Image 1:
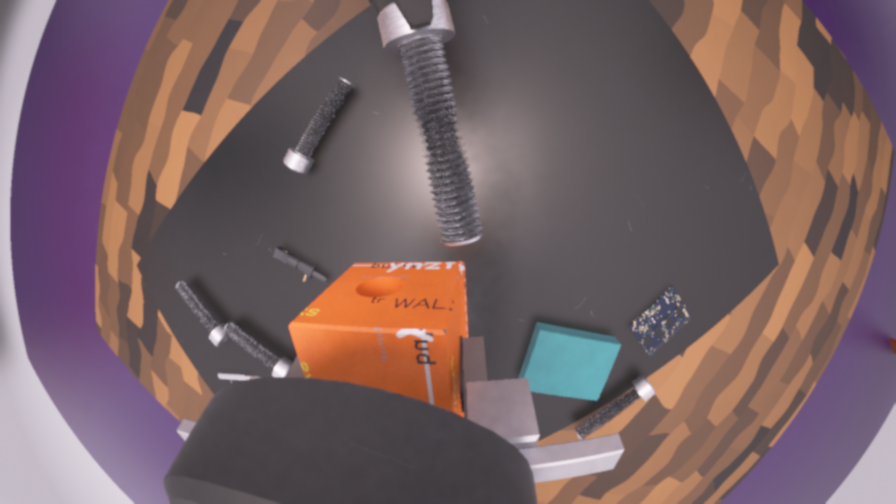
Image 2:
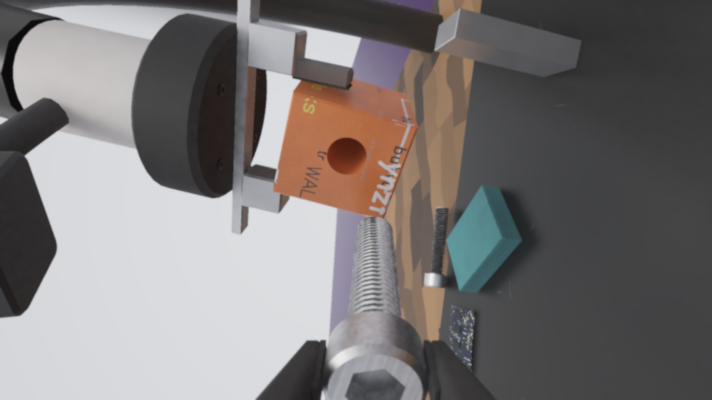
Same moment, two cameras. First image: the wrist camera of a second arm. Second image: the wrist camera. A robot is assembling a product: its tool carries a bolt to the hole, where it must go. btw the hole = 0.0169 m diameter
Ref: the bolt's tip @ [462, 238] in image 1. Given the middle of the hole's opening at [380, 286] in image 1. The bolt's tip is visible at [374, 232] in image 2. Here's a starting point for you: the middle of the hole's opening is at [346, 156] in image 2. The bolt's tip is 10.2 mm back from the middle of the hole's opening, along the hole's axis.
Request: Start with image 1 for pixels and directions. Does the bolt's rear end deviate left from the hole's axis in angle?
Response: Yes
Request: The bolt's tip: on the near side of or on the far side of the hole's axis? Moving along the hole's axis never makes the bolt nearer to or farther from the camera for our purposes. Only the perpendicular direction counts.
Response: Far side
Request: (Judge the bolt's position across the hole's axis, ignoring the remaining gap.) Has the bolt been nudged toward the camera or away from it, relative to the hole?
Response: Away from it
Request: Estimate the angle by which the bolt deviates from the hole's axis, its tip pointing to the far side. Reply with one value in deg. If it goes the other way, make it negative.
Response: 1
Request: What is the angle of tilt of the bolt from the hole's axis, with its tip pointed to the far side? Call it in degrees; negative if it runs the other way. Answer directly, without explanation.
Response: 1
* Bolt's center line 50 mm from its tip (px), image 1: [433, 102]
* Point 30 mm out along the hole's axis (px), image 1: [368, 198]
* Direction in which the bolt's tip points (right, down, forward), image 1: [0.21, 0.92, 0.33]
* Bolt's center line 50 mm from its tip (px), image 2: [374, 299]
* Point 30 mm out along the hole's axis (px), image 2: [342, 189]
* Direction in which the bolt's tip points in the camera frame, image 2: [0.04, -0.35, 0.94]
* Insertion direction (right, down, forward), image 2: [0.03, -0.48, 0.88]
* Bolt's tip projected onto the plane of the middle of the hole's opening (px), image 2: [374, 219]
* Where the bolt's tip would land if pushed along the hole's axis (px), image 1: [464, 264]
